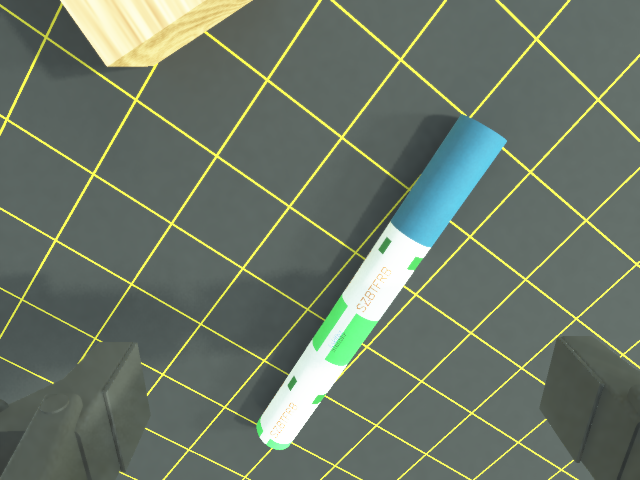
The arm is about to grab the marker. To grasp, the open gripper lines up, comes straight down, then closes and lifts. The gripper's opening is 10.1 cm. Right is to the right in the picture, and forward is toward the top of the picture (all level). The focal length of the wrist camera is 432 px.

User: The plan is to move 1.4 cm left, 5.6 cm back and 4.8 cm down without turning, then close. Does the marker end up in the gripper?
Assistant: Yes
